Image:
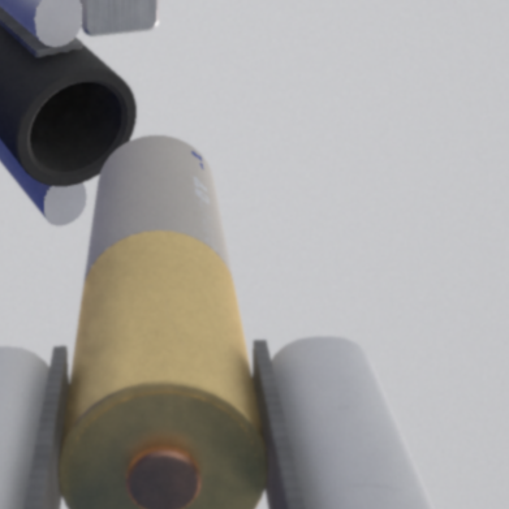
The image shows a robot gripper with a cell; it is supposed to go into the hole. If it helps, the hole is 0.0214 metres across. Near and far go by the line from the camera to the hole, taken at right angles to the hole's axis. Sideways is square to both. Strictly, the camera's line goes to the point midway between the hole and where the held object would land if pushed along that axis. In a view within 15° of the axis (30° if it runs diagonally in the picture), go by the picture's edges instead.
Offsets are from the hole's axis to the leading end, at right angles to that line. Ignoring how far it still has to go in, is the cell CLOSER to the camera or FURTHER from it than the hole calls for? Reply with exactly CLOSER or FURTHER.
CLOSER
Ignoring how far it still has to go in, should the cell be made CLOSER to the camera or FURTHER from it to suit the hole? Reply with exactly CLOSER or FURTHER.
FURTHER
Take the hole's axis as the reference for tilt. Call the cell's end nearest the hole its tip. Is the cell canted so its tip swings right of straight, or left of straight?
Right
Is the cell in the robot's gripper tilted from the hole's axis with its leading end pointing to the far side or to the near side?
Far side
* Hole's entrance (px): (79, 129)
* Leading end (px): (156, 189)
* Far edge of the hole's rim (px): (105, 156)
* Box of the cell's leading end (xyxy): [97, 134, 214, 242]
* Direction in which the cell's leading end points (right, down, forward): [-0.03, -0.25, 0.97]
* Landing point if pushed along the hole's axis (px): (77, 108)
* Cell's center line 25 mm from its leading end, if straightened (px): (236, 272)
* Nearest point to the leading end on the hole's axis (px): (156, 212)
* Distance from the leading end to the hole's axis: 5.2 mm
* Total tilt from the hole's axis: 32 degrees
